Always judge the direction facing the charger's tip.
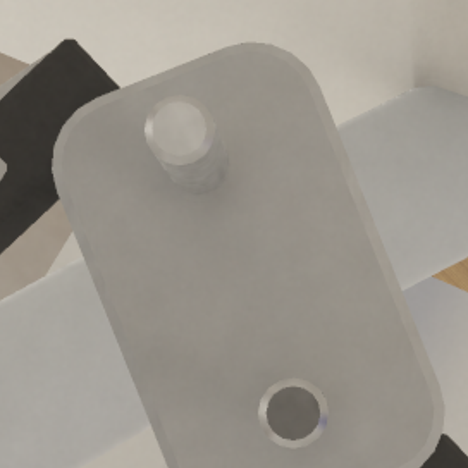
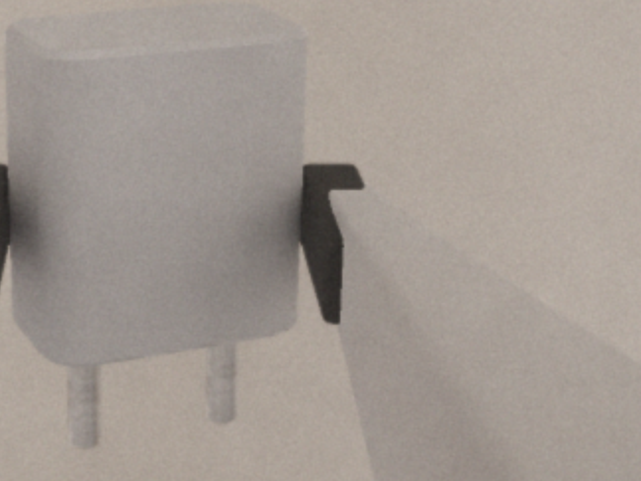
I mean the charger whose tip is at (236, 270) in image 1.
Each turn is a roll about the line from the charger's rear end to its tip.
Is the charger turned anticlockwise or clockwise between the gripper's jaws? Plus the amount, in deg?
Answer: 21° clockwise

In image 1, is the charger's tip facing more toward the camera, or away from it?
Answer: Toward

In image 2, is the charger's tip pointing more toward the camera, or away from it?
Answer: Away
